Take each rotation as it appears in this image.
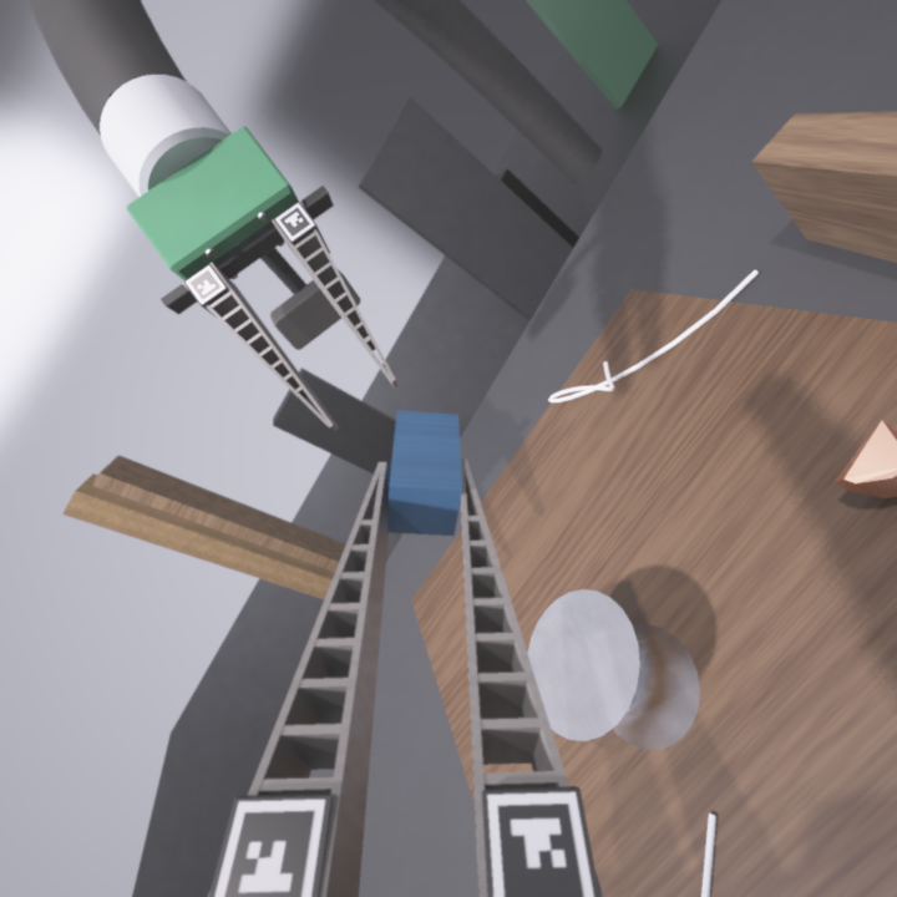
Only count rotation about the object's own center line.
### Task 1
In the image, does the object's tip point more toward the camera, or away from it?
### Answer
Away
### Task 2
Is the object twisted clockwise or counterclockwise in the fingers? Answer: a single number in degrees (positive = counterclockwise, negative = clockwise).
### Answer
-8.3
